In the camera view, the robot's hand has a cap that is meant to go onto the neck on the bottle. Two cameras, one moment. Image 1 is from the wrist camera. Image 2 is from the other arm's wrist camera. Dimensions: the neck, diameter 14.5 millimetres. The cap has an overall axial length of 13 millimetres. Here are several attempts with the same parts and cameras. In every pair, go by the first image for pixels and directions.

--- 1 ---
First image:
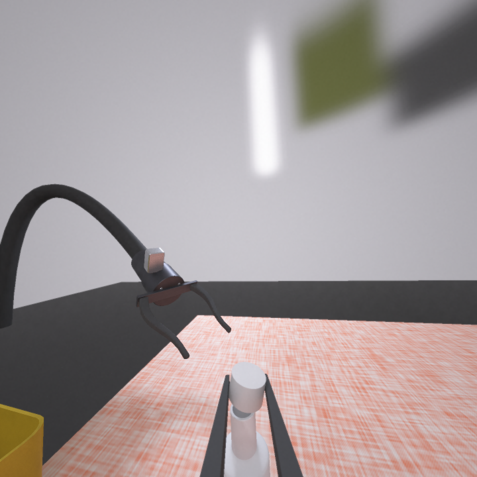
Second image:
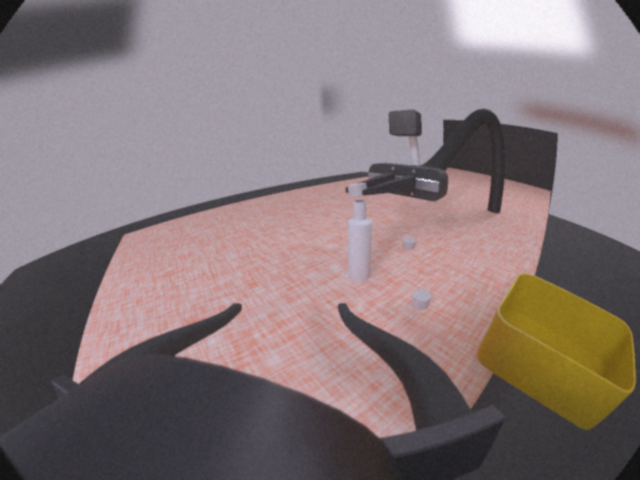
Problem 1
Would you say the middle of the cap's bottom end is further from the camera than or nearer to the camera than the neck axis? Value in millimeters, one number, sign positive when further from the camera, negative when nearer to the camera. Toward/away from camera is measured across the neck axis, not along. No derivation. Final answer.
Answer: 0.0

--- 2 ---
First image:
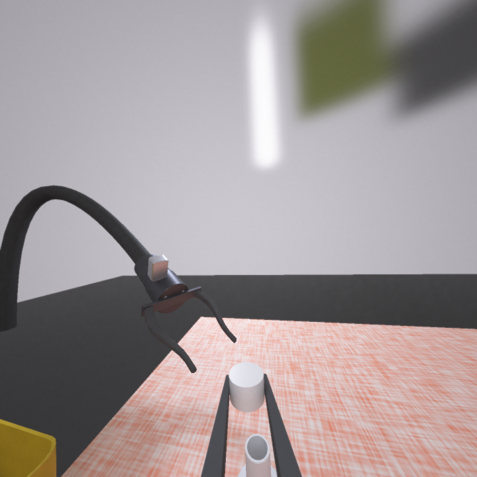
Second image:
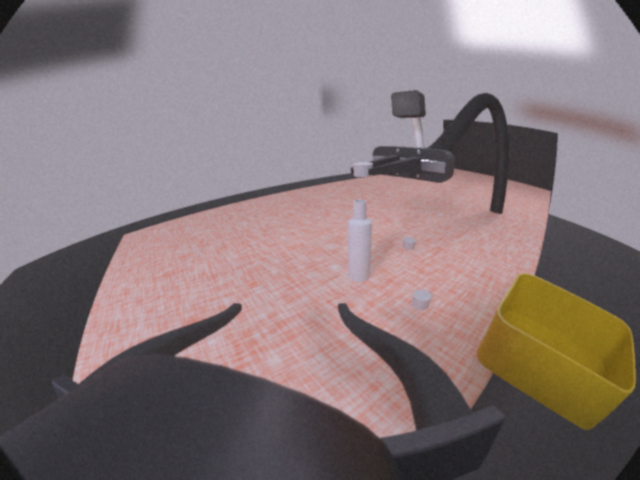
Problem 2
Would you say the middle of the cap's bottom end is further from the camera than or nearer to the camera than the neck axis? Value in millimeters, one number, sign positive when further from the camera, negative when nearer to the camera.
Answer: -0.7
